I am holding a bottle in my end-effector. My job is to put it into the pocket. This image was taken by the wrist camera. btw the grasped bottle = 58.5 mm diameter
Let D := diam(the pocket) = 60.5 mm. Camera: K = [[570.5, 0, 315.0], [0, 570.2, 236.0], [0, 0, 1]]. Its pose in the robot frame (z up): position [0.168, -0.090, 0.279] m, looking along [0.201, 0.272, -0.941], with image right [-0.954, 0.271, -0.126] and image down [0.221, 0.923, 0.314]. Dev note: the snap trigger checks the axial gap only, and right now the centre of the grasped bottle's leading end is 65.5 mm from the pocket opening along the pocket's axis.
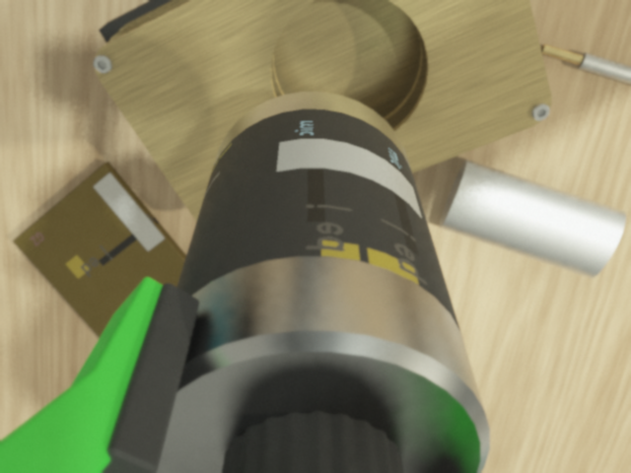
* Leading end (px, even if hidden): [311, 182]
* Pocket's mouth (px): [349, 75]
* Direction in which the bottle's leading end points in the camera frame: [-0.01, -0.57, 0.82]
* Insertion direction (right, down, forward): [0.00, -0.57, 0.82]
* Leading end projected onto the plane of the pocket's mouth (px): [312, 101]

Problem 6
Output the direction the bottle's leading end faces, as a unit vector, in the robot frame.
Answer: [0.05, -0.30, -0.95]

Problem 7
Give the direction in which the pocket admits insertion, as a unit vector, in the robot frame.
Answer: [0.04, -0.30, -0.95]

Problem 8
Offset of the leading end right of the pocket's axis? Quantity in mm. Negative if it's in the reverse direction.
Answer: -14.9

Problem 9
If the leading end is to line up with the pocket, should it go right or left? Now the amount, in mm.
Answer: Right, 14.9 mm

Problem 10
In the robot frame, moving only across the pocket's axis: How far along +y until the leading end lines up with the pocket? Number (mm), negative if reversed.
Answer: -5.8

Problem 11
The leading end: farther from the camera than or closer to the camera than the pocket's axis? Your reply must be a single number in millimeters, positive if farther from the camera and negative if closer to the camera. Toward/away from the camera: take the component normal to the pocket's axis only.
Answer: 9.5

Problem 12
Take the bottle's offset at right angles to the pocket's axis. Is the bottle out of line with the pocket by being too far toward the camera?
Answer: No
